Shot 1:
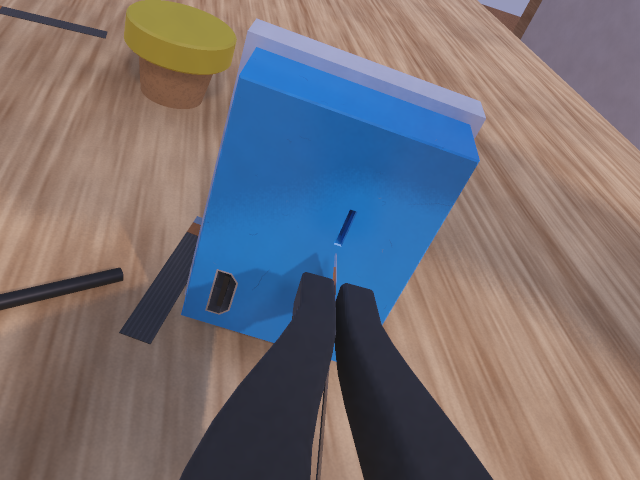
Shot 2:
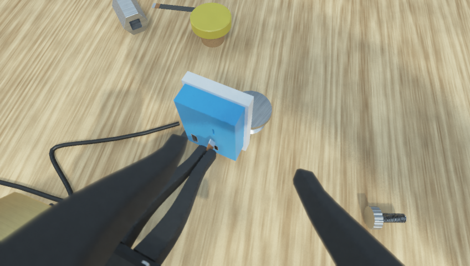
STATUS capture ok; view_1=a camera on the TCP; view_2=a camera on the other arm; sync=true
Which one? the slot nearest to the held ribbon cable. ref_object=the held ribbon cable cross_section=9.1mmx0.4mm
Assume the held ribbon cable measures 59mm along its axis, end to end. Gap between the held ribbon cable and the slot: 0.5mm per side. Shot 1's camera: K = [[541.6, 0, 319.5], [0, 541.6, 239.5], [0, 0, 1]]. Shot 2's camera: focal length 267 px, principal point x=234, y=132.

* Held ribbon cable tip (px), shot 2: x=213, y=140
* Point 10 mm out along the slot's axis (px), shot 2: x=207, y=142
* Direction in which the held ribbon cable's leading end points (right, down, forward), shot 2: [0.36, -0.89, 0.27]
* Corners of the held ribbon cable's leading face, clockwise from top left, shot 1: x=334, y=253, x=336, y=253, x=337, y=278, x=335, y=278
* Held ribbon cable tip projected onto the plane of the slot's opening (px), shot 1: x=337, y=255

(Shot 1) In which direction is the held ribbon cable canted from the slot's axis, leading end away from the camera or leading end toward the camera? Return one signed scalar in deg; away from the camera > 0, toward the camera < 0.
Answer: -10

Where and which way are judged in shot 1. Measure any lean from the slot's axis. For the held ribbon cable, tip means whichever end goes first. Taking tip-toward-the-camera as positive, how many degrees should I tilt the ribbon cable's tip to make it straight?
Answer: -10 degrees
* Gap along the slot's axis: 3.9 mm
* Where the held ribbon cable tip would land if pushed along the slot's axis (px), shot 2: x=215, y=137
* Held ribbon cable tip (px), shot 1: x=336, y=266
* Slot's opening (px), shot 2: x=213, y=132
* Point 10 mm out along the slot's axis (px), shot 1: x=342, y=255

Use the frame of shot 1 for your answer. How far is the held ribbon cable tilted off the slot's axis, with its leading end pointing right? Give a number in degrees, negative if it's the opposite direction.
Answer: -2

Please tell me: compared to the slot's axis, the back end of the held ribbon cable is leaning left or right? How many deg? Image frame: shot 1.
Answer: Right, 2 degrees

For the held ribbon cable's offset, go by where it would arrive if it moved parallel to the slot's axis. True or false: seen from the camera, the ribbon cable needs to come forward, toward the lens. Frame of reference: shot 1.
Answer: True

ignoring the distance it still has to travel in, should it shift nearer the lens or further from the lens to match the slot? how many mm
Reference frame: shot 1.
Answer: nearer the lens, 8.3 mm
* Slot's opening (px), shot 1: x=345, y=228
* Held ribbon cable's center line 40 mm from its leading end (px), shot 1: x=321, y=434

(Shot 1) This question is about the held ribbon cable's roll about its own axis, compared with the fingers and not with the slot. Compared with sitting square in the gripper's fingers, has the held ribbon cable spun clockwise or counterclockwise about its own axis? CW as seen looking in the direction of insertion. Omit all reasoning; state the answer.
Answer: Counterclockwise

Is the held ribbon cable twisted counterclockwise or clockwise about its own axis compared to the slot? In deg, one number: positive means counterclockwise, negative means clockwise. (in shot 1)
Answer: 19
